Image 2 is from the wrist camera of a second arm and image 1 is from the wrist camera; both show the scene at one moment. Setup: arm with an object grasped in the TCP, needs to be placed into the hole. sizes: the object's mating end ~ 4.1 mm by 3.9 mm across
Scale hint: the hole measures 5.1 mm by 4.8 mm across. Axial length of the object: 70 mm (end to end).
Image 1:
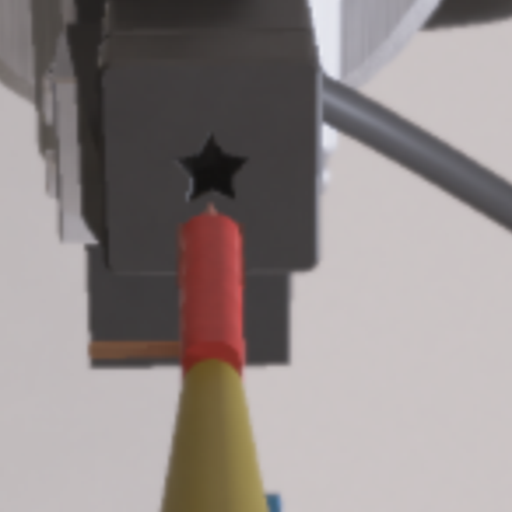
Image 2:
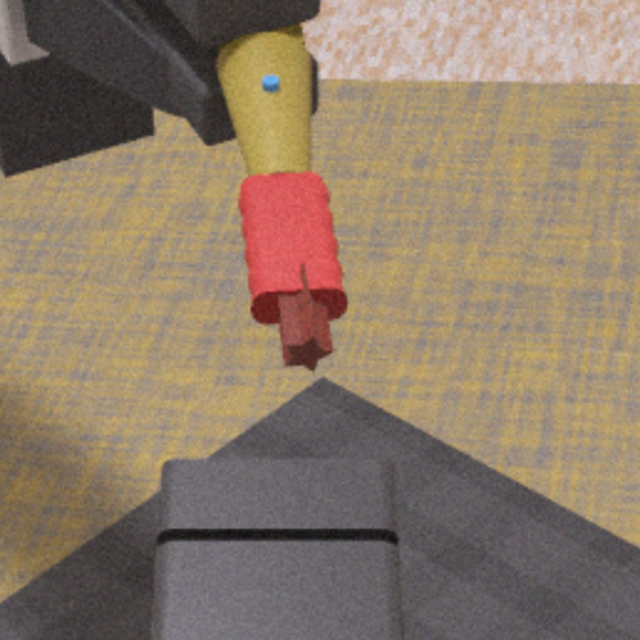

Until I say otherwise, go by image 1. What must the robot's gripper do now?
Swing the object's rear end 5 degrees toward the camera, pivoting on its leading end. Shift the object 2.3 mm away from the camera. Then guide it straight in.

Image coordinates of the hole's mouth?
(211, 170)

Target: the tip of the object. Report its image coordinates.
(210, 232)

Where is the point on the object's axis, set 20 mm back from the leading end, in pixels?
(212, 387)

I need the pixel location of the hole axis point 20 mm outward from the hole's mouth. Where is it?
(213, 273)

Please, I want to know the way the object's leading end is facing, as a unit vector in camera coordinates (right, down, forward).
[0.00, -0.57, 0.82]

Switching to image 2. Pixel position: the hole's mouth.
(277, 530)

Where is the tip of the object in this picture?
(306, 354)

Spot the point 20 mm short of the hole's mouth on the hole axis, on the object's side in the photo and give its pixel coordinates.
(277, 342)

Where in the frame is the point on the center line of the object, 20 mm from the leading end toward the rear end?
(283, 198)

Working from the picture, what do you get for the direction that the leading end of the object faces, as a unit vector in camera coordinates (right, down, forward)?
[0.09, 0.80, -0.59]

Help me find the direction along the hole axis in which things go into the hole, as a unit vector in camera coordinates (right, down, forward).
[0.00, 0.81, -0.59]

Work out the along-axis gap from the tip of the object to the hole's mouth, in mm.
18.7

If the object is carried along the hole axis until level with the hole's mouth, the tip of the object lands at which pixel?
(309, 531)

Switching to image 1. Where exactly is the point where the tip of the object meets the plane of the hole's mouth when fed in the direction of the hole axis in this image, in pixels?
(208, 139)
